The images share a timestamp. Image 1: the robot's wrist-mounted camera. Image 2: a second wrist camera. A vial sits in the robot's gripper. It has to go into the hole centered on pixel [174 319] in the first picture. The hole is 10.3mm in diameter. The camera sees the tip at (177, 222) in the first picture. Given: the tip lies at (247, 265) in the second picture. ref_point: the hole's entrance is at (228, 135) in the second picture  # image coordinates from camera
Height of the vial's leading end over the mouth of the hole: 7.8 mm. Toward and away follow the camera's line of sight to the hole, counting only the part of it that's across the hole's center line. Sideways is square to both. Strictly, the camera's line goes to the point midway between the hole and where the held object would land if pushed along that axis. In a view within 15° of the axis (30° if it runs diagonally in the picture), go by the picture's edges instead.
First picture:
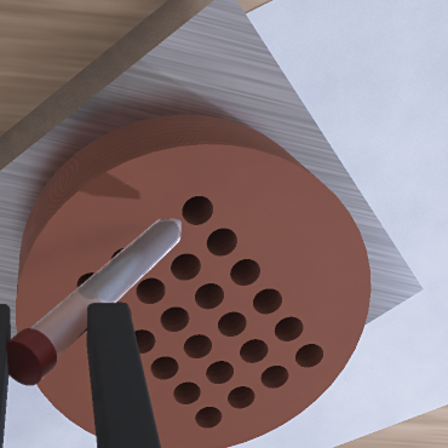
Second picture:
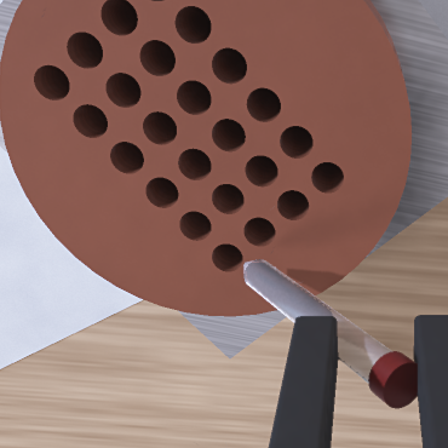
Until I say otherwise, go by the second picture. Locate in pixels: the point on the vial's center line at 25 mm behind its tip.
(281, 291)
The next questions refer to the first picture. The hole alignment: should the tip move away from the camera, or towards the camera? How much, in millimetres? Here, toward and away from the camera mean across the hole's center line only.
38.7 mm away
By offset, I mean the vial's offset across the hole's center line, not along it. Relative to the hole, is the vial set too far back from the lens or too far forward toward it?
Too far forward toward the lens, 38.7 mm.
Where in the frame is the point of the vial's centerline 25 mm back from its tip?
(143, 253)
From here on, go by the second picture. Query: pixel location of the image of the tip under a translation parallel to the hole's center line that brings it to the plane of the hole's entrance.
(251, 255)
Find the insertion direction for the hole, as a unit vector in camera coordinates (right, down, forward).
[-0.02, -0.42, 0.91]
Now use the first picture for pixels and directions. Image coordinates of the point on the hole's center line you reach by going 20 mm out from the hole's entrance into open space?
(185, 350)
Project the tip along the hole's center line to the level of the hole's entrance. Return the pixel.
(173, 213)
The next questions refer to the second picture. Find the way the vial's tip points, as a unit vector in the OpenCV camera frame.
[-0.57, -0.31, 0.76]
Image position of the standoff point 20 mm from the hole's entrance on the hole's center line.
(214, 153)
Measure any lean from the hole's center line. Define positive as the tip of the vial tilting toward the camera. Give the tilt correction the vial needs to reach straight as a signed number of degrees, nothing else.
21
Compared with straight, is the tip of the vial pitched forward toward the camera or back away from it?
The tip is pitched back away from the camera.
